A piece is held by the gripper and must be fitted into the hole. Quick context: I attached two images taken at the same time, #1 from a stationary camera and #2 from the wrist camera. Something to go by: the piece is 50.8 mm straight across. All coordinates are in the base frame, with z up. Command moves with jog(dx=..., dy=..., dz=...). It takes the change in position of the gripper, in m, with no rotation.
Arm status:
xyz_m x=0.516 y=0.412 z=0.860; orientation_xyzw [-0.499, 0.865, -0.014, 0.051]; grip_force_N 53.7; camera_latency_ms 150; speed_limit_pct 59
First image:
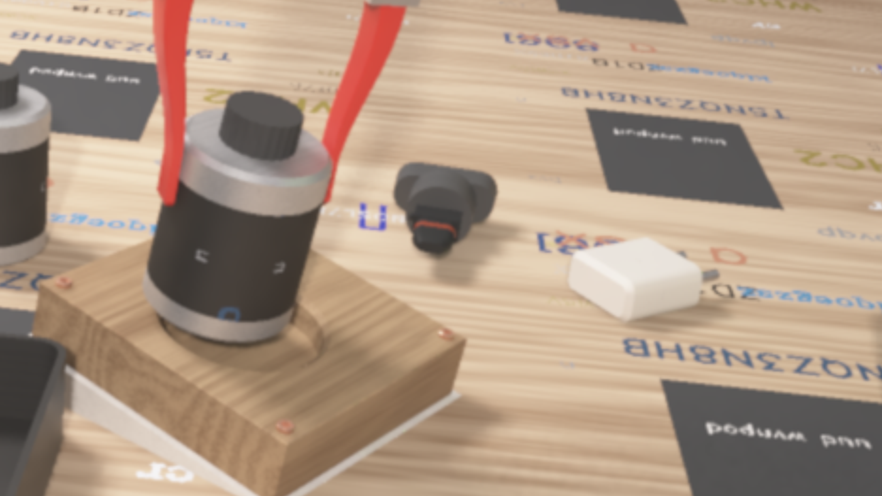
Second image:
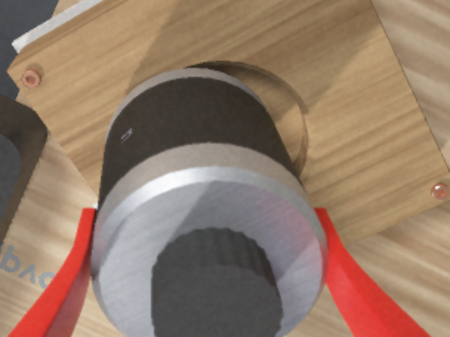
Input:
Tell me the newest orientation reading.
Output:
[-0.499, 0.865, -0.014, 0.051]
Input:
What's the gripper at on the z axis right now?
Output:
0.860
